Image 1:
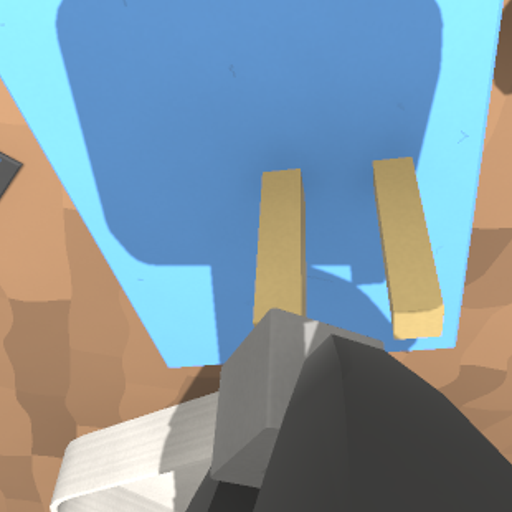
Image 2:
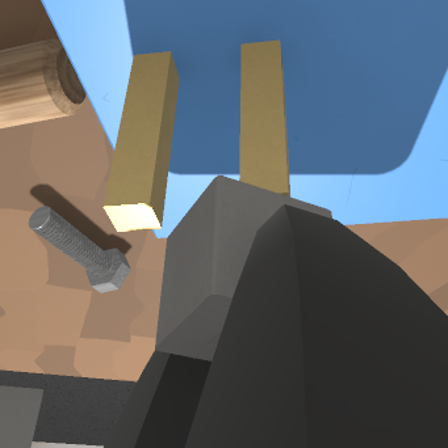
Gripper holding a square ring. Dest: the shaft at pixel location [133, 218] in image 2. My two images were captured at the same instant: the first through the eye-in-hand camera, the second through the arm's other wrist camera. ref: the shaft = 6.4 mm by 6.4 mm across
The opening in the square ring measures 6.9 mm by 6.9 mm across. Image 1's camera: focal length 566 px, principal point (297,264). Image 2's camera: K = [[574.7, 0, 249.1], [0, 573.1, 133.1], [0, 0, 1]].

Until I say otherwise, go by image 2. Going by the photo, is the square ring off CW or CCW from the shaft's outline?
It's off 35° CW.

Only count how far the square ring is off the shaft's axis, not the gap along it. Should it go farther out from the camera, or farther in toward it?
Farther out from the camera, 5 mm.

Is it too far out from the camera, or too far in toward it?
Too far in toward the camera, 5 mm.

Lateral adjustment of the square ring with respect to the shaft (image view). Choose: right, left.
Left

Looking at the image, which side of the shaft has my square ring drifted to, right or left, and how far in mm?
Right, 15 mm
